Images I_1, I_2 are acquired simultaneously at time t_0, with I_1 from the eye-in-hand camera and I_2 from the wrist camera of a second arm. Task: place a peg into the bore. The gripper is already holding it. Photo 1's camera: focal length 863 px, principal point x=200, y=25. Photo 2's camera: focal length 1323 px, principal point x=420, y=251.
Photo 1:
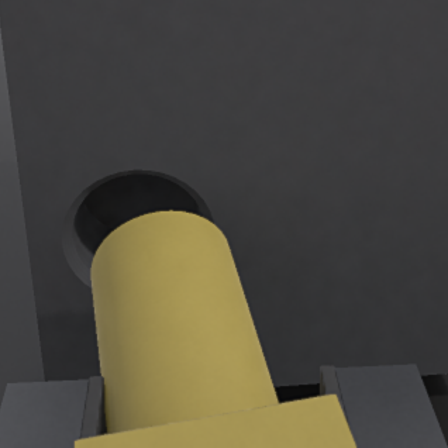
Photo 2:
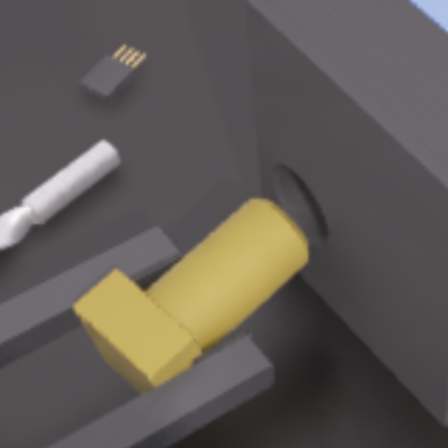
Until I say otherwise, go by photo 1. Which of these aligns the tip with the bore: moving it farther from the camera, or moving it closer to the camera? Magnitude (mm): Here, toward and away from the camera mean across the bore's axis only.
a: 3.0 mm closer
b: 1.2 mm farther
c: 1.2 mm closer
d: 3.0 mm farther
b

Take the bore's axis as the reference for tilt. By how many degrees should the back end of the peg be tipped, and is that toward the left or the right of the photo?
7.4°, toward the left.

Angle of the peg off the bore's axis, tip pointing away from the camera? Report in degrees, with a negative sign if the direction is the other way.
-7.6
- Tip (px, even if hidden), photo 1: x=159, y=258
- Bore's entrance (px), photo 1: x=138, y=237
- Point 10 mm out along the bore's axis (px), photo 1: x=138, y=274
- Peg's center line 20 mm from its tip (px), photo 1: x=180, y=359
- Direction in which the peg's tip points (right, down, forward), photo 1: [-0.19, -0.45, 0.87]
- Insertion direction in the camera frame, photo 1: [-0.06, -0.34, 0.94]
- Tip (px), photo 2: x=284, y=225
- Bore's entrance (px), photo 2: x=299, y=206
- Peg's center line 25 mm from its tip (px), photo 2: x=213, y=289
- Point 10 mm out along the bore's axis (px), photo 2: x=268, y=224
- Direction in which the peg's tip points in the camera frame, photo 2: [0.68, -0.65, 0.34]
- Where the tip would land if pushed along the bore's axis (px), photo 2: x=307, y=211
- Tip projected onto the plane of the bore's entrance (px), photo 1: x=158, y=231
